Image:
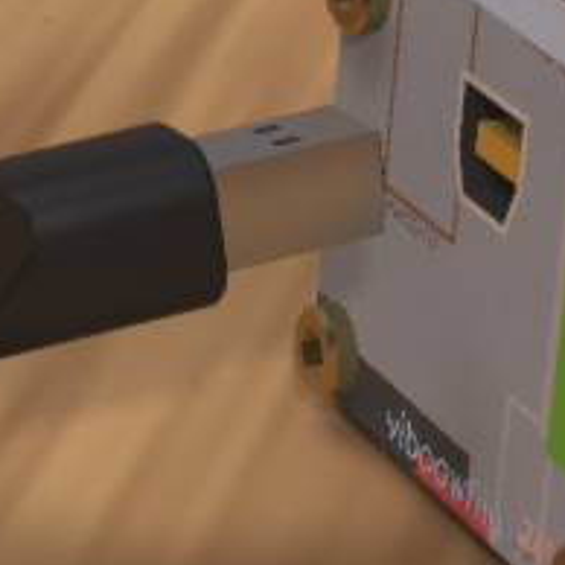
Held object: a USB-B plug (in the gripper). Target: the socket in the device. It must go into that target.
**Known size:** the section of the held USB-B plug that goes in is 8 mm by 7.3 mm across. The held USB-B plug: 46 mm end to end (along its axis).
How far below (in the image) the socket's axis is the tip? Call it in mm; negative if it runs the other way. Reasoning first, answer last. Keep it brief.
Tip at (363, 170), socket at (488, 155)
Gap along the axis ≈ 9.3 mm
Pushed straight in, it lands at (488, 154)
Its miss has a component of 1.1 px up in the image
Scale that way ≈ 15.3 px/mm
Offset = 1.1 / 15.3 = 0.1 mm
Final answer: -0.1
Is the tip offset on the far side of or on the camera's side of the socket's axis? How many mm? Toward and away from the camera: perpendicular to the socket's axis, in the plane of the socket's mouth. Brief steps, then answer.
Tip at (363, 170), socket at (488, 155)
Gap along the axis ≈ 9.3 mm
Pushed straight in, it lands at (488, 154)
Its miss has a component of 0.1 px towards the camera
Scale that way ≈ 7.07 px/mm
Offset = 0.1 / 7.07 = 0.0 mm
Final answer: 0.0 mm
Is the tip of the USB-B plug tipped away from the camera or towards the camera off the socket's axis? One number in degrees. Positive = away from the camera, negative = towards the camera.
-6
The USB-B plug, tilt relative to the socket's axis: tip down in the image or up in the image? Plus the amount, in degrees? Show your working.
Tip at (363, 170)
20 mm back along its center line: (77, 239)
If it were straight, that would be at (82, 204)
The difference has a component of 34.9 px down in the image
At about 15.81 px/mm, that's 34.9 / 15.81 = 2.2 mm
Its tail end leans asin(2.2 / 20) = 6° that way, so its tip points up in the image
Final answer: 6° up
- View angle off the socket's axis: 62°
